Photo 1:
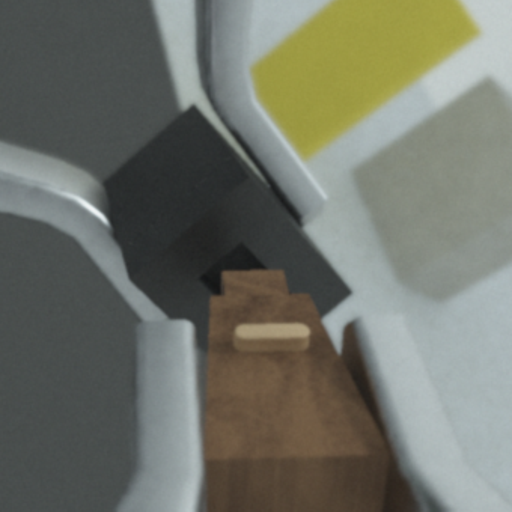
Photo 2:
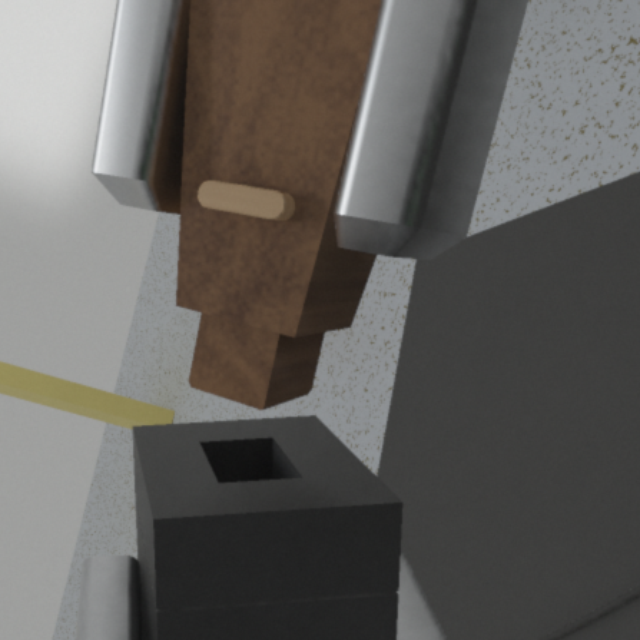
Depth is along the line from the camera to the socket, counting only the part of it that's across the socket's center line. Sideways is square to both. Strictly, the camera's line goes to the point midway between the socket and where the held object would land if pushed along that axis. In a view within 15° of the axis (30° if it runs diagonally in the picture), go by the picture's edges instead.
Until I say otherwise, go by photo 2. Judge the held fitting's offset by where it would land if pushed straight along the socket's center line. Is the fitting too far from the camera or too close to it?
Too close to the camera, by 1.8 mm.

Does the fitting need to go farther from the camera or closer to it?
Farther from the camera, by 1.8 mm.

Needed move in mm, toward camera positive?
-1.8 mm

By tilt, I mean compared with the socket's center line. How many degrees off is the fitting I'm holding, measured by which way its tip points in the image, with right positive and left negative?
-12°

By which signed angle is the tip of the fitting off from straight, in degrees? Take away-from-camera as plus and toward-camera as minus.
-2°
